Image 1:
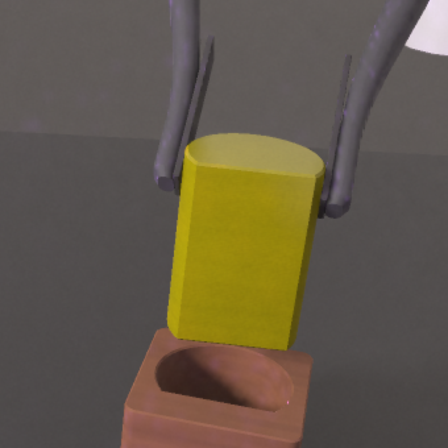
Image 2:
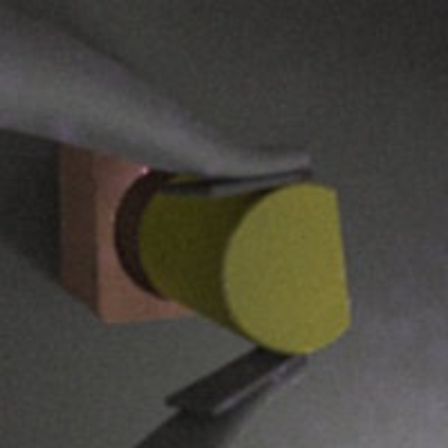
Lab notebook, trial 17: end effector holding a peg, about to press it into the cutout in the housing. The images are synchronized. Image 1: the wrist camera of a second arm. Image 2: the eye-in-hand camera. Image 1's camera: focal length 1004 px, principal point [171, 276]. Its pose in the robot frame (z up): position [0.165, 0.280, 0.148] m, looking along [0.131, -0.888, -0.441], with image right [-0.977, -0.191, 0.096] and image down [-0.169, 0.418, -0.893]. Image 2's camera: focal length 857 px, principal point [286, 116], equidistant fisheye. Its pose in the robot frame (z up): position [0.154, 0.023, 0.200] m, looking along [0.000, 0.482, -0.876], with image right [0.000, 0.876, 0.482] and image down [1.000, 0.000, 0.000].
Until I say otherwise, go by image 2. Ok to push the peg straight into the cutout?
Not yet. Twist the peg 8° clockwise, as seen from its back end. Then push it straight in.
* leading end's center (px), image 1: [231, 327]
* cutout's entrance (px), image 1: [224, 379]
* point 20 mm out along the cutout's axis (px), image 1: [235, 299]
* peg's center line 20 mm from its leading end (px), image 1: [243, 243]
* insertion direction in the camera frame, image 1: [-0.10, 0.89, 0.44]
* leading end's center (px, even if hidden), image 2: [204, 238]
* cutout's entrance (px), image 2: [180, 230]
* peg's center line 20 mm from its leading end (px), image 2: [249, 252]
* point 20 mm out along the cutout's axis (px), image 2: [219, 243]
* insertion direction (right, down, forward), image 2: [-0.48, 0.00, 0.88]
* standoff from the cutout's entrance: 13.0 mm
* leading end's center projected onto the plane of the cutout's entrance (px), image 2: [180, 230]
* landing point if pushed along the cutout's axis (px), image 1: [224, 379]
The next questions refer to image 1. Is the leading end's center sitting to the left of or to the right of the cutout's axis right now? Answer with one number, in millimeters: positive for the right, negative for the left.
0.0
